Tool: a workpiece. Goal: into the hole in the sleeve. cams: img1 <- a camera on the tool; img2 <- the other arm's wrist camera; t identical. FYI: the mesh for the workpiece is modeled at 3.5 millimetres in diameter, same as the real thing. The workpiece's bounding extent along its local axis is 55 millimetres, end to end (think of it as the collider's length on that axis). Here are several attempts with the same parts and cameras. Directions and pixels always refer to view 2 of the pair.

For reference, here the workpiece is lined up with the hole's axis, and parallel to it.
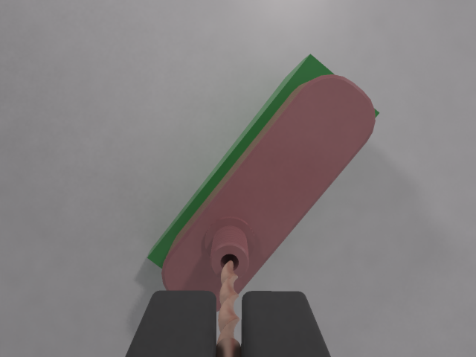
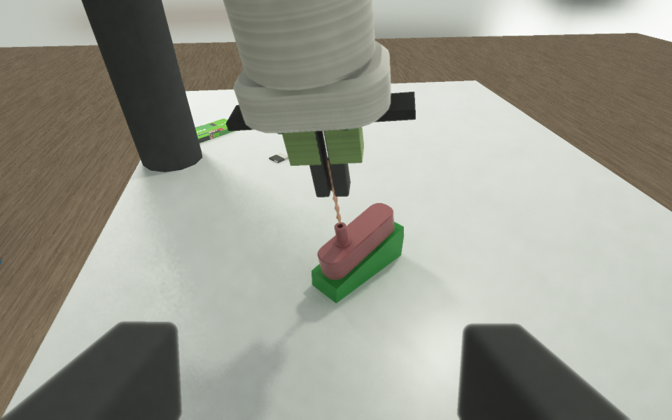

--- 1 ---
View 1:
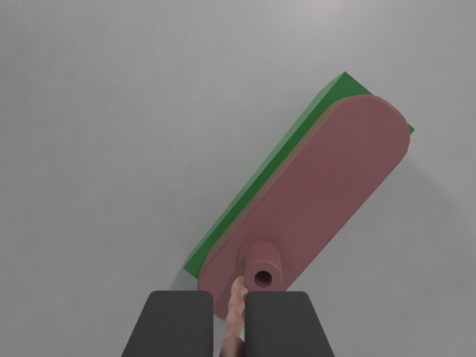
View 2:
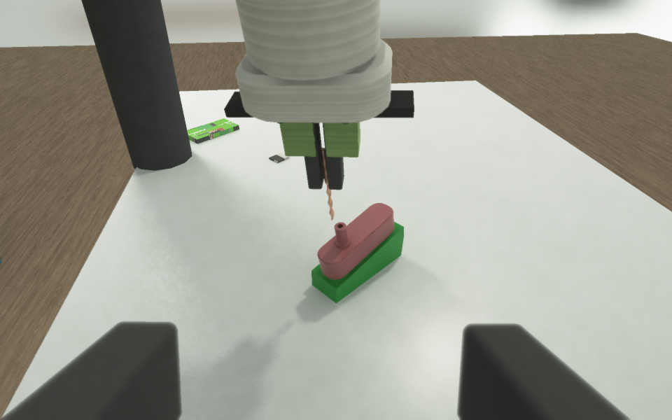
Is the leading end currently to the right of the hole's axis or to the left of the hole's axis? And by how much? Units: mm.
Left, 4.4 mm
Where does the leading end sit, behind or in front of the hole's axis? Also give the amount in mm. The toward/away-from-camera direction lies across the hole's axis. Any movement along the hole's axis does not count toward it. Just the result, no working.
Behind, 2.4 mm
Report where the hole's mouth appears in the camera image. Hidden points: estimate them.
(340, 226)
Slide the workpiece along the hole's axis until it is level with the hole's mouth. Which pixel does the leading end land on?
(333, 224)
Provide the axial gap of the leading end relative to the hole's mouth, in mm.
6.1 mm

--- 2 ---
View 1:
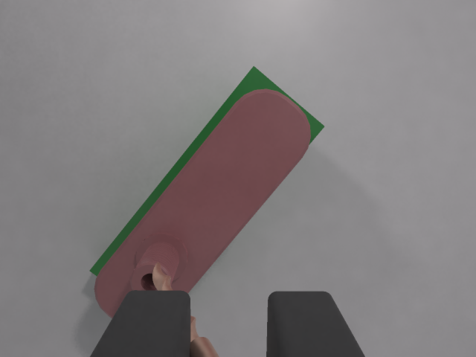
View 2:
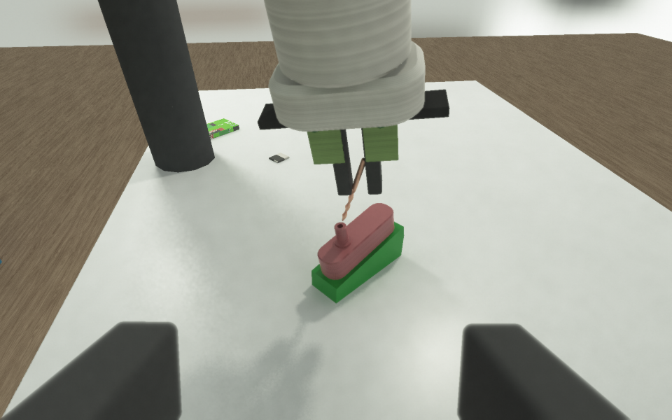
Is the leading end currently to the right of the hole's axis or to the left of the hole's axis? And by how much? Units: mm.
Right, 2.8 mm
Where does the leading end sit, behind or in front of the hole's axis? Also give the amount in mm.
Behind, 3.3 mm
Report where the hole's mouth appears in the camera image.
(340, 226)
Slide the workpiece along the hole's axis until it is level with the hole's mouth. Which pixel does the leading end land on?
(343, 222)
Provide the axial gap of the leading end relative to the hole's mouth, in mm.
2.8 mm

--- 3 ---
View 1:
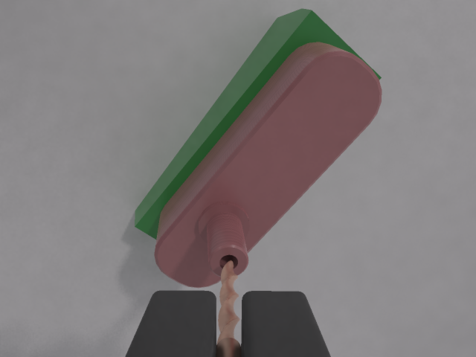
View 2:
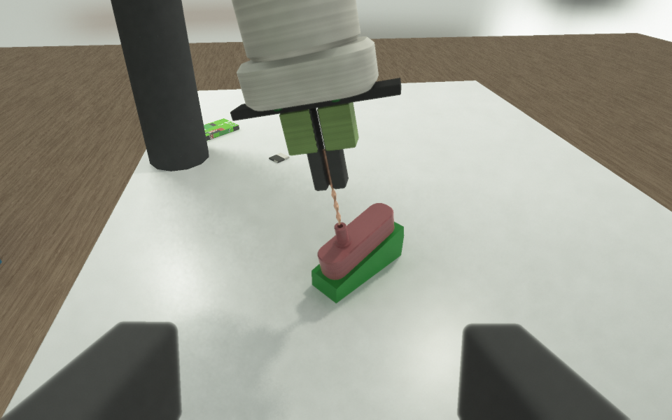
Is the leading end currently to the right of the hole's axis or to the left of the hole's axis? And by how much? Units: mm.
0.0 mm
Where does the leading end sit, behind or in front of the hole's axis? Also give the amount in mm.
Behind, 0.1 mm
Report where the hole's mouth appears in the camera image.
(340, 226)
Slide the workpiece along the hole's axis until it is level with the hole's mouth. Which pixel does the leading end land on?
(340, 225)
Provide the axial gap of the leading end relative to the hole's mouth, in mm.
2.2 mm

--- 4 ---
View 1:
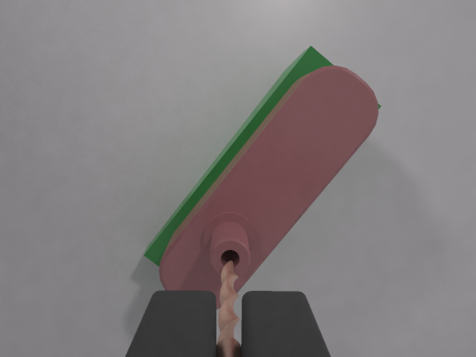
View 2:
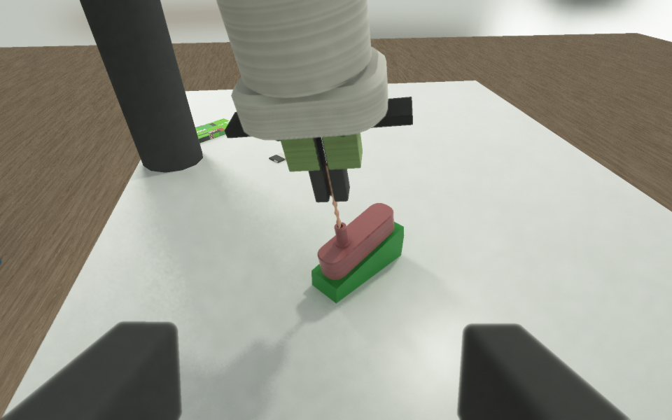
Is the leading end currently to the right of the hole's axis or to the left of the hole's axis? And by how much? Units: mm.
Left, 0.6 mm
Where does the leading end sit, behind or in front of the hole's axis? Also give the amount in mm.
In front, 1.7 mm
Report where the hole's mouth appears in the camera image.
(340, 226)
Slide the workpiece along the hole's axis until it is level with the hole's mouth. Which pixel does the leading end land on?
(339, 227)
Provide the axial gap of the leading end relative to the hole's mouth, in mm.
0.5 mm

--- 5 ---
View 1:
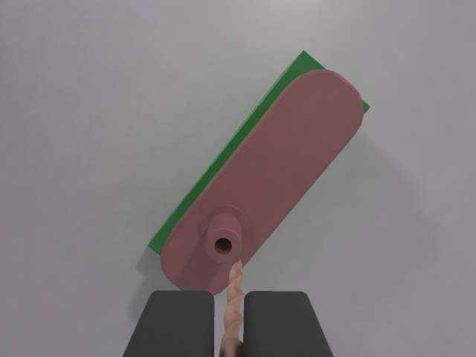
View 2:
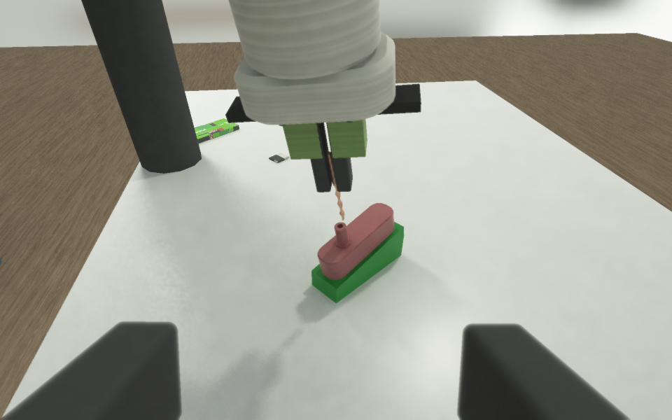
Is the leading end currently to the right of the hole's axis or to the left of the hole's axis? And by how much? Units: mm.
Right, 2.9 mm
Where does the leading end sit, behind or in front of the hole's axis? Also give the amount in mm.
In front, 2.6 mm
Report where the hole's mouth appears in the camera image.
(340, 226)
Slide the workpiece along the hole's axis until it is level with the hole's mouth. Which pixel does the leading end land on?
(344, 227)
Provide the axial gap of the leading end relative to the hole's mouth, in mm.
9.0 mm
